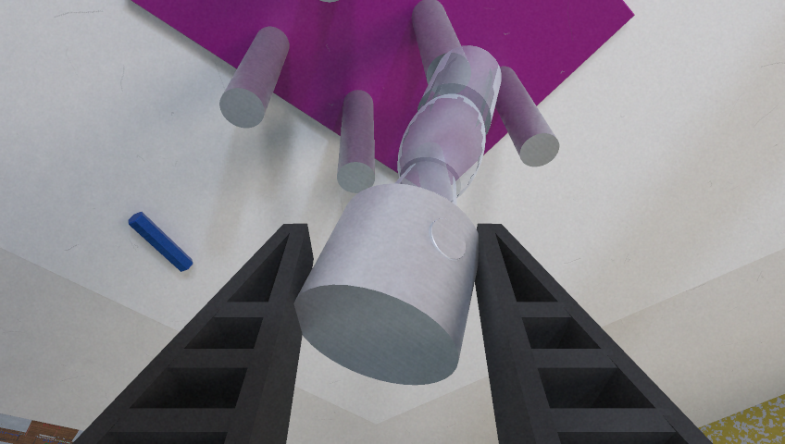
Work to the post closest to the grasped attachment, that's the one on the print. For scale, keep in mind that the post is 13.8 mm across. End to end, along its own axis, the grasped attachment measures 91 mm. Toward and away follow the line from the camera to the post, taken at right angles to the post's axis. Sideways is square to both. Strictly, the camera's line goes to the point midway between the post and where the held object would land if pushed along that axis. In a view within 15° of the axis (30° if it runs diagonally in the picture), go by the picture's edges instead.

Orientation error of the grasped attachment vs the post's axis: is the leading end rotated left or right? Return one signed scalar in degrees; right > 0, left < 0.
19
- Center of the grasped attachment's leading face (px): [468, 77]
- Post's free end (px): [448, 75]
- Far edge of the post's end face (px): [456, 93]
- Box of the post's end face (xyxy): [426, 52, 471, 96]
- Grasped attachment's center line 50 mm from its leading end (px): [430, 181]
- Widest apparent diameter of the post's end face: 46 px
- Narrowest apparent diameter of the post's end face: 41 px
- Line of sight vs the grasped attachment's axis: 27°
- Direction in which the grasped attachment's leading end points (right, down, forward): [0.28, -0.68, 0.68]
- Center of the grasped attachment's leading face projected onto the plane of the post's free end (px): [465, 71]
